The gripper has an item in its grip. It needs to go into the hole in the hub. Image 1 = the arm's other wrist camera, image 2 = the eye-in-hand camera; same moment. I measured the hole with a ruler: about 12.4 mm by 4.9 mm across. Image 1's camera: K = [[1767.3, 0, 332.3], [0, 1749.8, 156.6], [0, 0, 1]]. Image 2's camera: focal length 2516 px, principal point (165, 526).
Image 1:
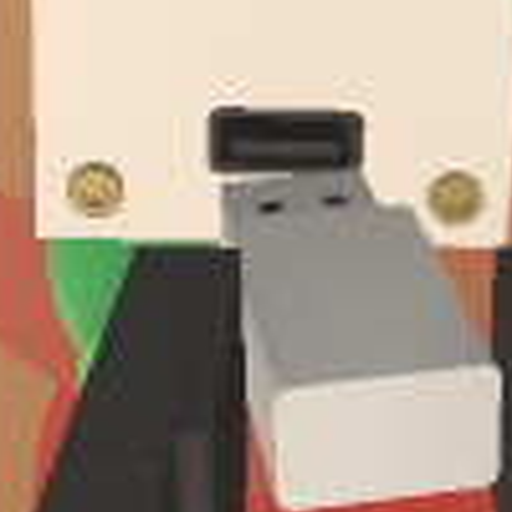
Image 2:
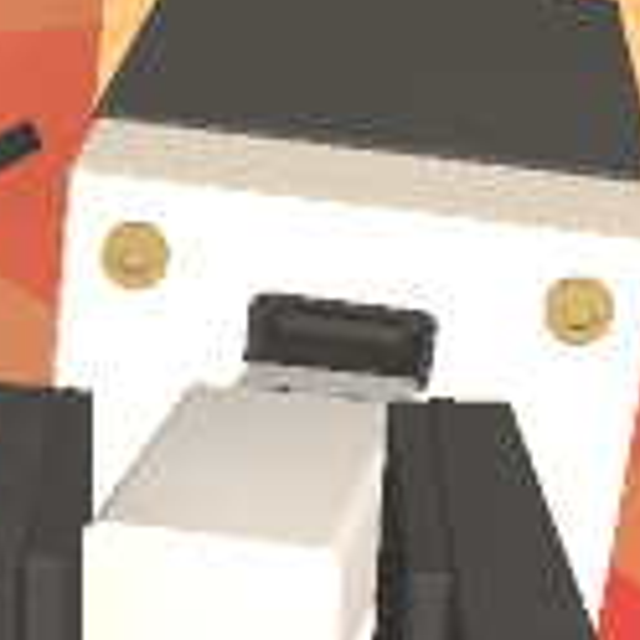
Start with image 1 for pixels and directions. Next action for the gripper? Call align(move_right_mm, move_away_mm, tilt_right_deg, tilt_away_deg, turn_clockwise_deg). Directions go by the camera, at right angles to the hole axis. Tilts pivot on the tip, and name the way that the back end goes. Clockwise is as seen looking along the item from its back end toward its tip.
align(-0.1, 0.0, -8, -1, 4)
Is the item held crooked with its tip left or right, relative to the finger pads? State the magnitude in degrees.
left, 12°
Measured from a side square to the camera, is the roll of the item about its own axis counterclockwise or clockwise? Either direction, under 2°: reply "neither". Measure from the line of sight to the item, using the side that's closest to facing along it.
clockwise
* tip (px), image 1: (291, 198)
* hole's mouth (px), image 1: (285, 142)
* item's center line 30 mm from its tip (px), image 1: (366, 383)
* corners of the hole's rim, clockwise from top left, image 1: (218, 116), (355, 119), (352, 168), (216, 165)
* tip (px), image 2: (330, 399)
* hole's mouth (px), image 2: (339, 342)
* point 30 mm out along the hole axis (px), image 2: (315, 499)
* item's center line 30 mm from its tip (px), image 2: (235, 564)
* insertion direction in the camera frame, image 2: [0.11, -0.40, 0.91]
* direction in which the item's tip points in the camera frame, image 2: [0.25, -0.37, 0.89]
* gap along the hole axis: 1.2 cm
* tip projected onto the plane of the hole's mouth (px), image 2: (339, 342)
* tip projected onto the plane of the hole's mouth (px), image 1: (286, 142)
